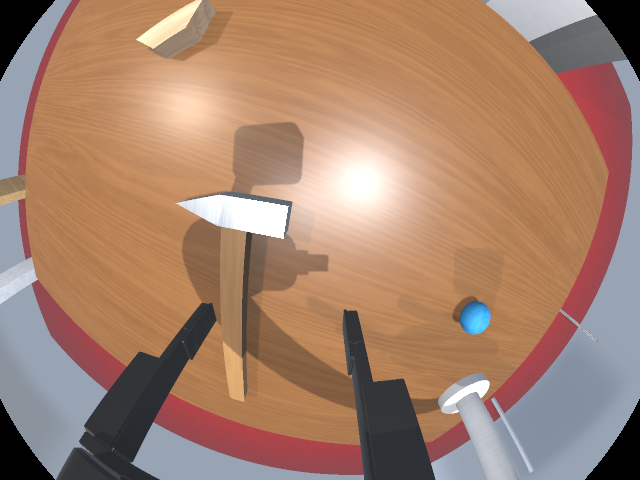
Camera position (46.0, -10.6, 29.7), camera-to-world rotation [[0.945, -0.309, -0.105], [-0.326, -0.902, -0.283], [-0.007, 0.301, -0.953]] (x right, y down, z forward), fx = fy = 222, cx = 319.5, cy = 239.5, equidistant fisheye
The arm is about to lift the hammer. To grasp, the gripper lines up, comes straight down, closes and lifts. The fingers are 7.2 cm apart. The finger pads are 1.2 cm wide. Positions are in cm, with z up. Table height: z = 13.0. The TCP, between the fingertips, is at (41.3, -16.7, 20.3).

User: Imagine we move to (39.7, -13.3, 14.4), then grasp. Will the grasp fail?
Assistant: No.

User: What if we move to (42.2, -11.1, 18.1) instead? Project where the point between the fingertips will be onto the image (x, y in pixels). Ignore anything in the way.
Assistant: (256, 204)

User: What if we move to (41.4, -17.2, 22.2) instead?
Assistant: (274, 348)
